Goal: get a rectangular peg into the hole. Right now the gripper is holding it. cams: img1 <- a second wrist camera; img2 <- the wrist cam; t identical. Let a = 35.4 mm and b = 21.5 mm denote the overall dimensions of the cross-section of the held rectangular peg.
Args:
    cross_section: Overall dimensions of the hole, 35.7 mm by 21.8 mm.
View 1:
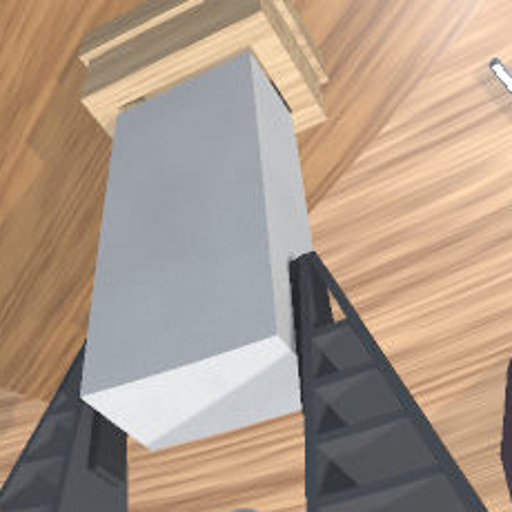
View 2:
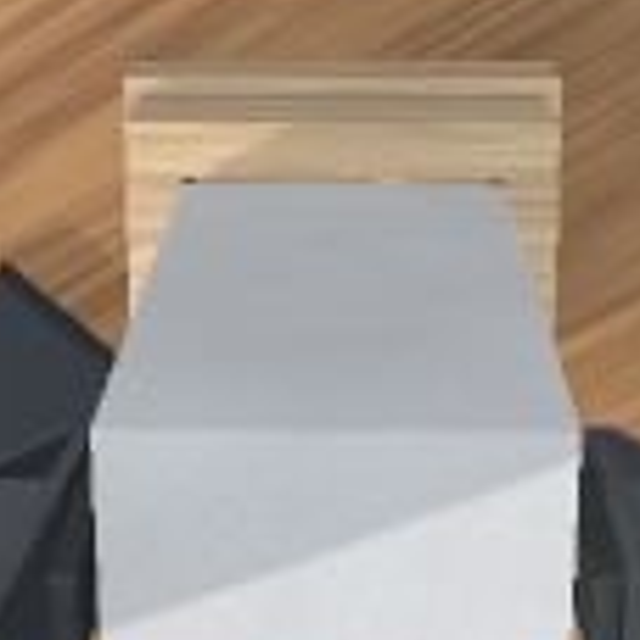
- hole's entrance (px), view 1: [204, 110]
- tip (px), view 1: [204, 116]
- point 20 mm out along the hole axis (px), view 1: [204, 165]
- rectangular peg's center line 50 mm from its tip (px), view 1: [206, 279]
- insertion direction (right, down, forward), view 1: [0.01, -0.58, 0.82]
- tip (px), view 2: [342, 277]
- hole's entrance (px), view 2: [342, 271]
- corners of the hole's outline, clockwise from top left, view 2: [182, 178], [502, 178], [498, 361], [186, 362]
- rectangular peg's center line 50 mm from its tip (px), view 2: [338, 438]
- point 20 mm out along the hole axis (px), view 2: [343, 325]
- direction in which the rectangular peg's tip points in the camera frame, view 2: [0.01, -0.28, 0.96]
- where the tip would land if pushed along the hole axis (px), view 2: [342, 271]
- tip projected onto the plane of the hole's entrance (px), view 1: [204, 110]
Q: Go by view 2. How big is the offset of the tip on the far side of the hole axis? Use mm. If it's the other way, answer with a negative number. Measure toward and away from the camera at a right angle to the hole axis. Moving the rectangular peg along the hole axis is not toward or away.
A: 0.0
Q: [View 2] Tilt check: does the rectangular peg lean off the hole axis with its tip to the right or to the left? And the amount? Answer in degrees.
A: right, 0.6°
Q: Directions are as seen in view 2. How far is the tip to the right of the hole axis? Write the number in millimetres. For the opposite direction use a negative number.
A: 0.0
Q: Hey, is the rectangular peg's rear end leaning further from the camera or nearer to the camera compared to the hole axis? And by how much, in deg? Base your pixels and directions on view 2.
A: nearer, 0.2°
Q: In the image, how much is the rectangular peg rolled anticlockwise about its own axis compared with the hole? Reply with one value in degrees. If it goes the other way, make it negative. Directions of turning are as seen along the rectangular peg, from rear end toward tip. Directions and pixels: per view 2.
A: 0.0
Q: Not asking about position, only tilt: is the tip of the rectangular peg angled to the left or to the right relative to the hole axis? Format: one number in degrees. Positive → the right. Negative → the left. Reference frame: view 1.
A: -0.6
